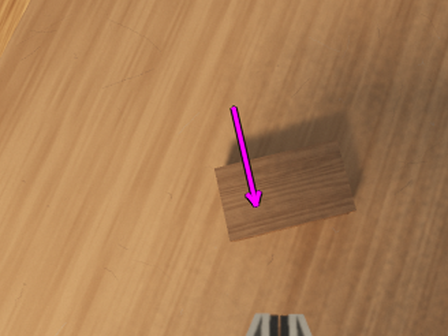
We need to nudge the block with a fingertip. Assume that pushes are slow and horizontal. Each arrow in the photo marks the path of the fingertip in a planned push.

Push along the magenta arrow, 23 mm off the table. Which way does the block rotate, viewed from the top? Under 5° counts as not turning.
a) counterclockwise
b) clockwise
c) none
a
